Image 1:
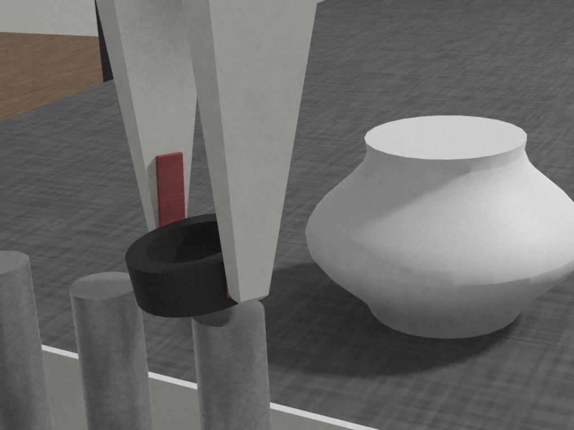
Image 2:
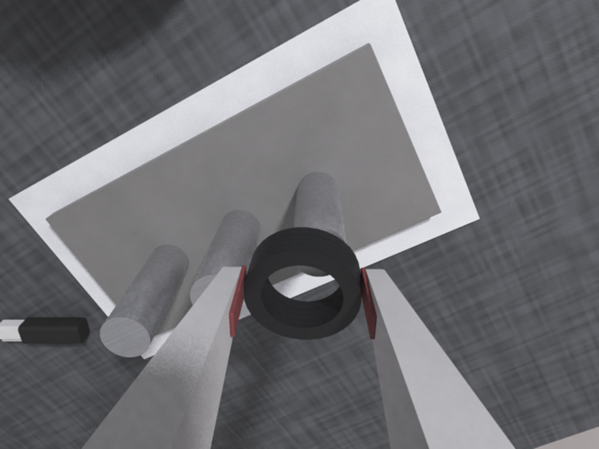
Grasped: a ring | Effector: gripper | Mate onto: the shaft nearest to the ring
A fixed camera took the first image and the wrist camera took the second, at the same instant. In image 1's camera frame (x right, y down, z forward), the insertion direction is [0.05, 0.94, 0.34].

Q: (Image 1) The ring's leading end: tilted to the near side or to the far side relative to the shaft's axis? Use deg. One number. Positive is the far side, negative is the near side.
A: 1

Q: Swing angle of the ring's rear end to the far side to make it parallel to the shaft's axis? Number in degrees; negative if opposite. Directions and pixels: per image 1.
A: 1

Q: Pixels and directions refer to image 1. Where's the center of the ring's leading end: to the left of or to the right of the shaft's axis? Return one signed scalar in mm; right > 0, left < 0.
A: -6.0

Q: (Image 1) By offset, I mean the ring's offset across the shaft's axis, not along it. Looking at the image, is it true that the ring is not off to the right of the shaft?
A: Yes

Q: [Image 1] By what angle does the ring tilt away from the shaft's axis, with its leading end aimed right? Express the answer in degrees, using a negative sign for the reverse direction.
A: 8

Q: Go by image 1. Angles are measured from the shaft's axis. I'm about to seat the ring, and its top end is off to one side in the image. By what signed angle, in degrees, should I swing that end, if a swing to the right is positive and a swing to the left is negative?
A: 8°

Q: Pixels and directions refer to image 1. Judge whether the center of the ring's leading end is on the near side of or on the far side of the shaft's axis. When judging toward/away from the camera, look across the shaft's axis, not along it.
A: far side

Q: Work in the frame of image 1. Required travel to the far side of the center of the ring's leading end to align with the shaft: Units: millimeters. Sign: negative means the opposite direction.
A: -2.8
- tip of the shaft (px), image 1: (227, 310)
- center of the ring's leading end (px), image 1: (204, 284)
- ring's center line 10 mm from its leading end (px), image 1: (197, 253)
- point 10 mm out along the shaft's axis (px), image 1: (225, 279)
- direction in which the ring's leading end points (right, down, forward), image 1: [0.19, 0.91, 0.36]
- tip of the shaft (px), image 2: (319, 252)
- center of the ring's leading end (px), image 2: (304, 272)
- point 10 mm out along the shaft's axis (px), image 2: (319, 266)
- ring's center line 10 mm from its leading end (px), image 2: (302, 290)
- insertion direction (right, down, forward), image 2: [0.03, -0.43, 0.90]
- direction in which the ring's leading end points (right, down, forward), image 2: [0.08, -0.54, 0.84]
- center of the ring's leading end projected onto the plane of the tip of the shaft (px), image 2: (305, 262)
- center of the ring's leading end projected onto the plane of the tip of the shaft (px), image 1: (206, 308)

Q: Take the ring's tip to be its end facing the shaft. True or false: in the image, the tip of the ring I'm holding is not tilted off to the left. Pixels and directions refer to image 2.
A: True

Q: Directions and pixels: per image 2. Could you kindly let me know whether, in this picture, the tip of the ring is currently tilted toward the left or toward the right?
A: The tip is tilted toward the right.

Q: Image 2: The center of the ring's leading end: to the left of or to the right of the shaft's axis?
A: left

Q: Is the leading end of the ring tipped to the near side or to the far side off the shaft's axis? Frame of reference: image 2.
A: near side
